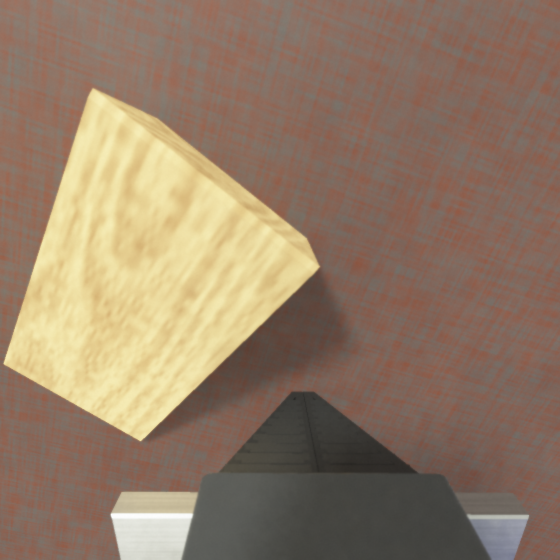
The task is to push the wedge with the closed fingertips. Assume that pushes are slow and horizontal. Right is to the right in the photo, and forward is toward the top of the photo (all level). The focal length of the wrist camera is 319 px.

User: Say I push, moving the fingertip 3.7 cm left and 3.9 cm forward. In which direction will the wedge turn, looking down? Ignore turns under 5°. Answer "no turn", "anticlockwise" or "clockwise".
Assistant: no turn

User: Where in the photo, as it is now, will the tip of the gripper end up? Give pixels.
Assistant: (196, 303)
